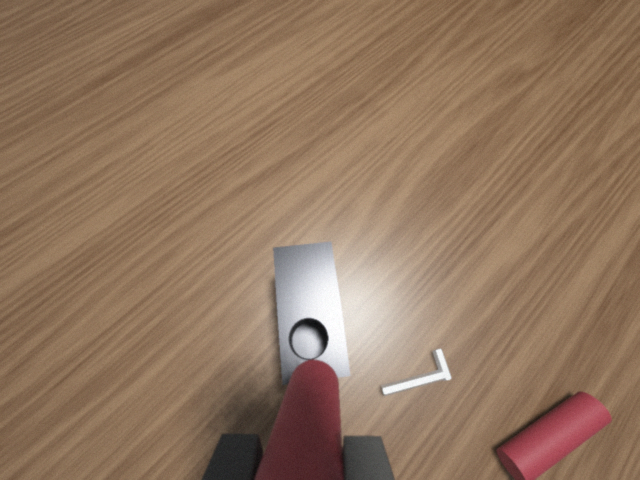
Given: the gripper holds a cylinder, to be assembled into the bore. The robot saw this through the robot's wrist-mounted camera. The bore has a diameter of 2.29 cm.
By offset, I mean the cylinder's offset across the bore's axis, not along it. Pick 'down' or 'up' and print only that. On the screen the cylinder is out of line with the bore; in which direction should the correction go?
up
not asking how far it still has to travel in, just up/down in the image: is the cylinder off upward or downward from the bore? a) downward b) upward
a
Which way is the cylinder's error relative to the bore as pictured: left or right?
Right
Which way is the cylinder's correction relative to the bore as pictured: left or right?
Left
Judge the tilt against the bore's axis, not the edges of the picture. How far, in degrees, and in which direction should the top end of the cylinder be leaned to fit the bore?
3.8° to the right
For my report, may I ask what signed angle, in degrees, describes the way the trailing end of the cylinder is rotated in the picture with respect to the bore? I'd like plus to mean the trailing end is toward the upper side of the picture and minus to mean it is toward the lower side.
-16.6°
